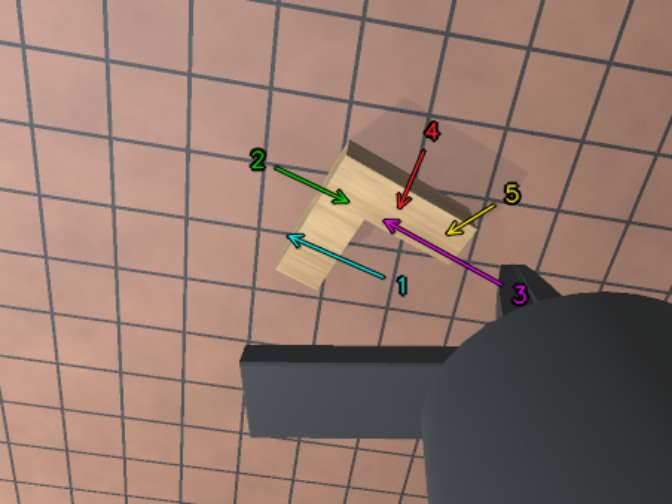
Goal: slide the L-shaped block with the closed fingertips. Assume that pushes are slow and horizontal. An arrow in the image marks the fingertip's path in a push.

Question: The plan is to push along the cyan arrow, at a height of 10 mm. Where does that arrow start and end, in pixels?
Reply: From [383, 277] to [289, 236]

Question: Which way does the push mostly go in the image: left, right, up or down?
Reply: left

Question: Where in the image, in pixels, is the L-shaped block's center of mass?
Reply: [367, 214]

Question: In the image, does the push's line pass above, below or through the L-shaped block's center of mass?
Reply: Below it

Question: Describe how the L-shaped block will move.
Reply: It slides, and turns clockwise by about 30° (seen from above).
